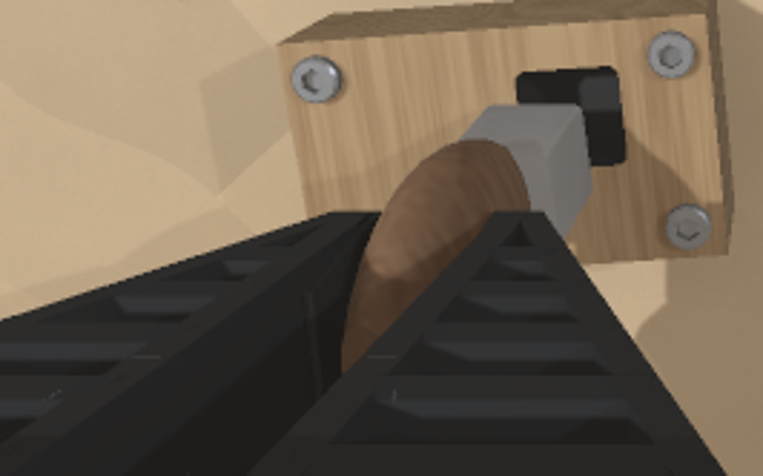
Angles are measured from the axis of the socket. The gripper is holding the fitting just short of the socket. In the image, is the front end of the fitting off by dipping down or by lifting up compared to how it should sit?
up
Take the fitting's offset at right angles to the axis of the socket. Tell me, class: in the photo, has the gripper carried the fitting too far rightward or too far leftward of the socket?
It has carried it too far leftward.
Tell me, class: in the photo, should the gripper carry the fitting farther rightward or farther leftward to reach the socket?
It should carry it farther rightward.
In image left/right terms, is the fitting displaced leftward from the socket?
Yes
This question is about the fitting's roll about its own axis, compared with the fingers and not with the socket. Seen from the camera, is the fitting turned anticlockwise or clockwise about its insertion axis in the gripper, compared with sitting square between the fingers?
Anticlockwise
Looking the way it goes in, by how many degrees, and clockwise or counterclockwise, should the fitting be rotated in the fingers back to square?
It should be rotated 3.6° clockwise back to square.
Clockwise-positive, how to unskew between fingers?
+3.6°
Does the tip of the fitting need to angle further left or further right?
Further left
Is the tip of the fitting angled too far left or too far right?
Too far right
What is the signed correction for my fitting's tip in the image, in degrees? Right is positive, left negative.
-6.7°
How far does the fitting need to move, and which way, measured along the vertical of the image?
3 mm toward the top
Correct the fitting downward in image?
No
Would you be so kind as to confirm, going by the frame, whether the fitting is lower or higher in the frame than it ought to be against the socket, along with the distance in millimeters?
Lower, 3 mm
